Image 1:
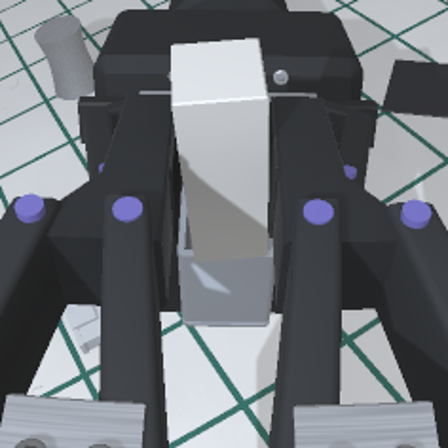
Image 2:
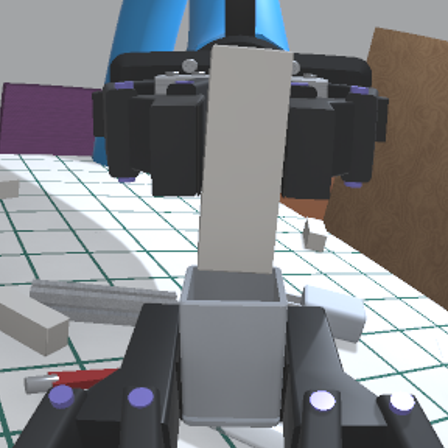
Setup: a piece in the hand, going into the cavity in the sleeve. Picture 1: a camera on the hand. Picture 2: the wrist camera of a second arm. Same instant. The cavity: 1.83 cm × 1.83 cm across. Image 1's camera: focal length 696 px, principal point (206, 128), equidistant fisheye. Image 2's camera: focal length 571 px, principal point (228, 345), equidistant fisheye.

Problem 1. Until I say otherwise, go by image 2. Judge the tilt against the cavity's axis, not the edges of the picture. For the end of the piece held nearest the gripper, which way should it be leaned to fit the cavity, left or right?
left
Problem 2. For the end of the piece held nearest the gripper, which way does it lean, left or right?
right
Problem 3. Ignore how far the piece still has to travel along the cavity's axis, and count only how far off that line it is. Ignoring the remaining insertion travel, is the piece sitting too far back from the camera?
Yes.
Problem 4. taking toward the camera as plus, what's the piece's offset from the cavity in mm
-5.7 mm
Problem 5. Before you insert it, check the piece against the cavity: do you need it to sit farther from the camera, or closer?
Closer
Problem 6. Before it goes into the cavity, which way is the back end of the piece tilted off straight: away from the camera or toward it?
The back end is tilted 3° away from the camera.
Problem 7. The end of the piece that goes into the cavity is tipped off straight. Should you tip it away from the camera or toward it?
away
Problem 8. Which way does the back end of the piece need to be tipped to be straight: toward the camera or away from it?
The back end needs to be tipped toward the camera.
